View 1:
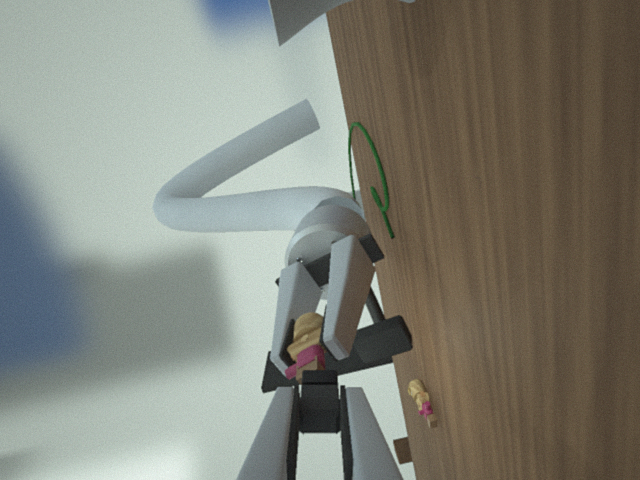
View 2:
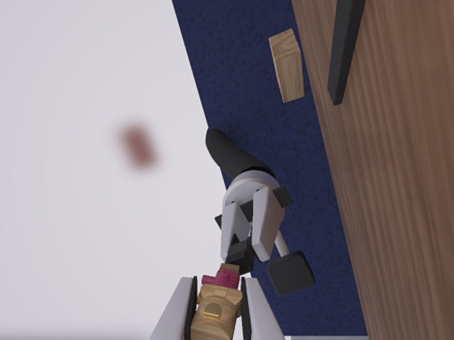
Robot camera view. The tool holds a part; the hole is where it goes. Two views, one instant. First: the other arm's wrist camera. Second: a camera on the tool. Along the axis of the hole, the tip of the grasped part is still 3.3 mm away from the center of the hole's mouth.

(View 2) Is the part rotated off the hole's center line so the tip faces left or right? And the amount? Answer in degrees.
Right, 2°

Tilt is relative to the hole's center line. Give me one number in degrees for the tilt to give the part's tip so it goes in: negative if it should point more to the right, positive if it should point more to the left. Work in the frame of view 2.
+2°

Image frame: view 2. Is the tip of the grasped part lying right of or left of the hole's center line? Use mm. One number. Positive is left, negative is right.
5.1

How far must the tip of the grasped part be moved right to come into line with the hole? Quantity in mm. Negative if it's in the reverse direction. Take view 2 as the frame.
5.1

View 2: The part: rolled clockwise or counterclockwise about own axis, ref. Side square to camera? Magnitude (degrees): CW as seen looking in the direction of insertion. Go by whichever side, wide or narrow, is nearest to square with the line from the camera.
Counterclockwise, 12°

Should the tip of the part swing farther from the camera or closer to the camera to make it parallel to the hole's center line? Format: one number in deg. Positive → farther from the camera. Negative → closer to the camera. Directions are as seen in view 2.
1

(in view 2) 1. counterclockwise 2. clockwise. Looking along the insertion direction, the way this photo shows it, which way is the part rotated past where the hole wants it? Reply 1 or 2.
2

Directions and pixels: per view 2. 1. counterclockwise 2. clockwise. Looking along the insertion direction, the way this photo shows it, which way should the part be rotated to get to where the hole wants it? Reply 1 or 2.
1
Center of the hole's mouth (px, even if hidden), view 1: (319, 380)
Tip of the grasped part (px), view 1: (311, 380)
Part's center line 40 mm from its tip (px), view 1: (310, 332)
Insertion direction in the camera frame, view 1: [0.00, 0.30, -0.95]
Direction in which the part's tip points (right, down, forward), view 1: [0.04, 0.30, -0.95]
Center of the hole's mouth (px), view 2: (238, 267)
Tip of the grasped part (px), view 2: (230, 269)
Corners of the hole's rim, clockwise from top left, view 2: (227, 265), (243, 259), (249, 269), (233, 275)
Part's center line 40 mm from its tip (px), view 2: (213, 323)
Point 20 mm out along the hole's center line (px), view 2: (234, 289)
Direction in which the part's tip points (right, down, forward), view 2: [0.22, -0.23, 0.95]
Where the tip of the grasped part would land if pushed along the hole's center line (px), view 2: (231, 266)
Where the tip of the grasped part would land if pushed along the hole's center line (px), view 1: (310, 385)
